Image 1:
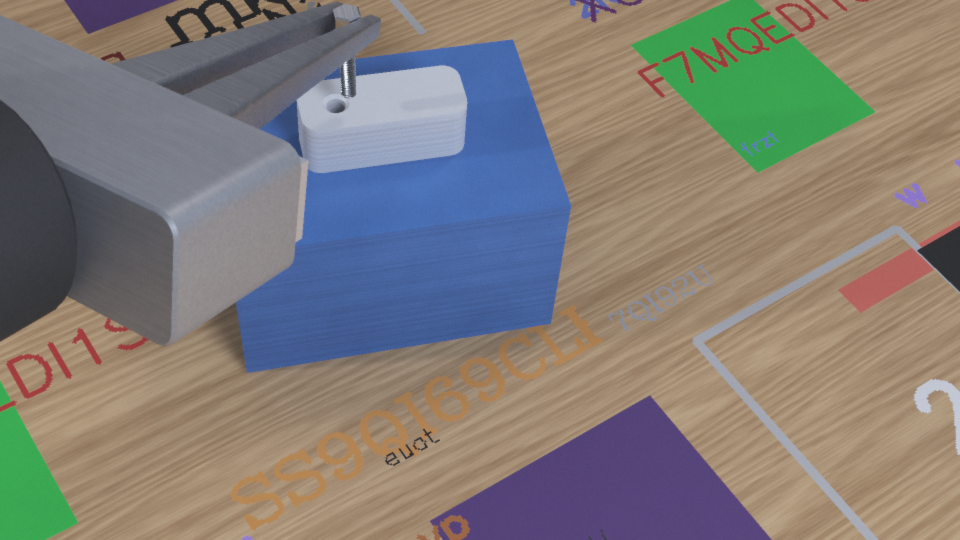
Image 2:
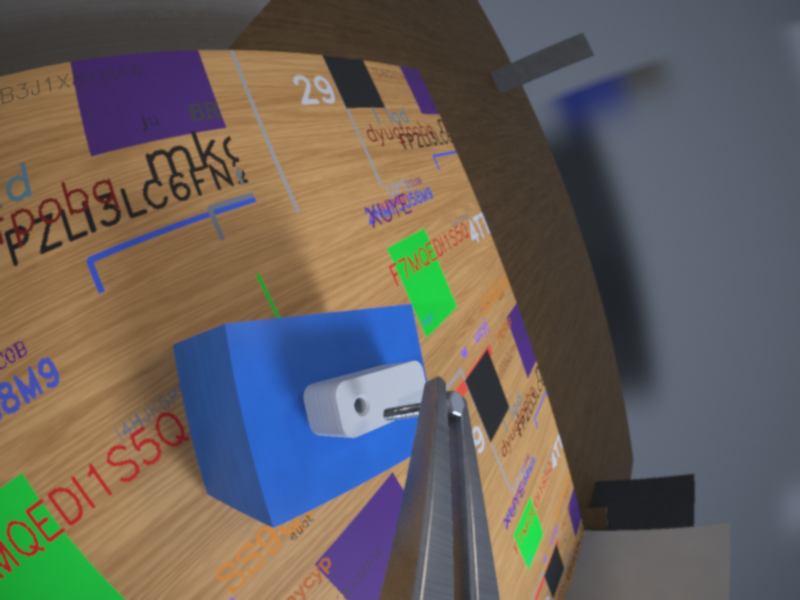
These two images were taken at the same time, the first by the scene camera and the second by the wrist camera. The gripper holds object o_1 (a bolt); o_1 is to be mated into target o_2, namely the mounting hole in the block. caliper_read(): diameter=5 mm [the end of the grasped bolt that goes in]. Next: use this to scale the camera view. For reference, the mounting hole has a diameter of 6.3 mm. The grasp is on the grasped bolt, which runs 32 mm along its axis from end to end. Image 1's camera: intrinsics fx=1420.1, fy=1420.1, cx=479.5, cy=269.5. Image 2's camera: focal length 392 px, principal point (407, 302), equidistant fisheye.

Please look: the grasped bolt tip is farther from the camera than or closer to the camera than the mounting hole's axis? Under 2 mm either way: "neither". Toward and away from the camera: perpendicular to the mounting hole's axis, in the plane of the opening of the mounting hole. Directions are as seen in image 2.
Farther
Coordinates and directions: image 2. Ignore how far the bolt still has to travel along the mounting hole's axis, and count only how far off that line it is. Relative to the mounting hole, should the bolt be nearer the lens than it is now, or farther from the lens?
Nearer
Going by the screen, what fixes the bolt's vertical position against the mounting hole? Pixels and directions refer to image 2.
Bring it higher
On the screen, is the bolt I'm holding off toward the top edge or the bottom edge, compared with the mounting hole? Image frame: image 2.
bottom
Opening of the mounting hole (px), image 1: (335, 103)
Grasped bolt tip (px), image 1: (348, 93)
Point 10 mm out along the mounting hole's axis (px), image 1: (335, 81)
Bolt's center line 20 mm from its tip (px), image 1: (347, 43)
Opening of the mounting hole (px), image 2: (362, 405)
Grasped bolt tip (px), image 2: (387, 414)
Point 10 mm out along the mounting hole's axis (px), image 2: (380, 404)
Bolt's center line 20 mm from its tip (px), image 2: (428, 407)
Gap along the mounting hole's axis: 8.7 mm
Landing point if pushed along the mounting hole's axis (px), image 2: (370, 414)
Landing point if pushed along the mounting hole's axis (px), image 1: (349, 112)
